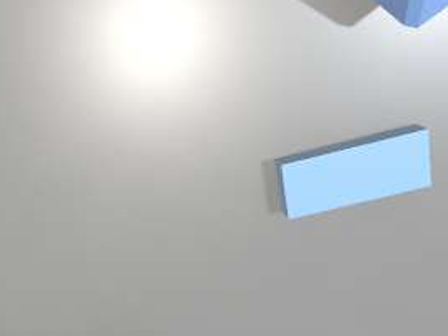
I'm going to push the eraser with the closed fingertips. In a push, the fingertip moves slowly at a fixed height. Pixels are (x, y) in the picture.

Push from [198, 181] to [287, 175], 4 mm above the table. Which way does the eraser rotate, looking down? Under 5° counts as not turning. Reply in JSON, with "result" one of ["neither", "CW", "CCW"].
{"result": "neither"}
